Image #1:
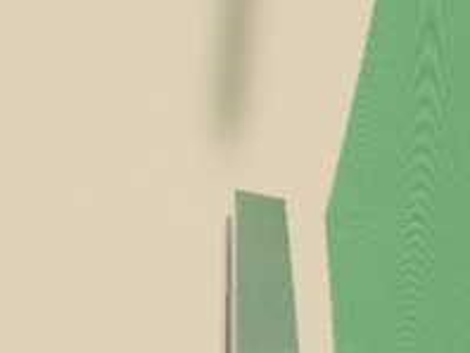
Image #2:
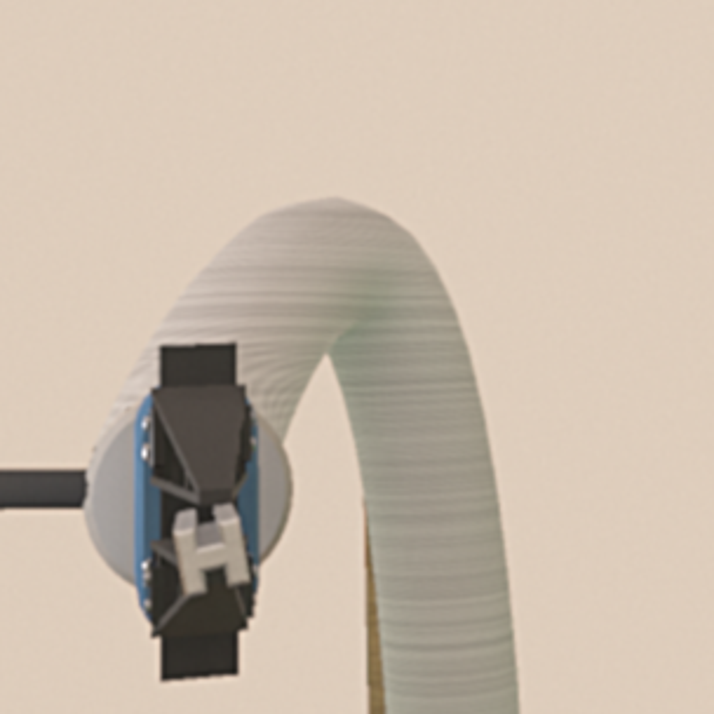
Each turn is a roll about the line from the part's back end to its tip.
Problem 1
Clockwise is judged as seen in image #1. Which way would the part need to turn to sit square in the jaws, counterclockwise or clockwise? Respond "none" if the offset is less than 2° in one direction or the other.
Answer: counterclockwise
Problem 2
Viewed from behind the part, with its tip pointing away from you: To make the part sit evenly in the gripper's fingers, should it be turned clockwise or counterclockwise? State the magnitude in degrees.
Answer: 10° counterclockwise
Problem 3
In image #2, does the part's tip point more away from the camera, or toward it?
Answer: toward
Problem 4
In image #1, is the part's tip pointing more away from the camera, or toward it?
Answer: away
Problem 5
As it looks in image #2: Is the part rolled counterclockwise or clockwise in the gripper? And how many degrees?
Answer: 10° counterclockwise
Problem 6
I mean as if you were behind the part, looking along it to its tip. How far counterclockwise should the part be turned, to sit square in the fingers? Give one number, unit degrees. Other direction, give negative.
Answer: 10
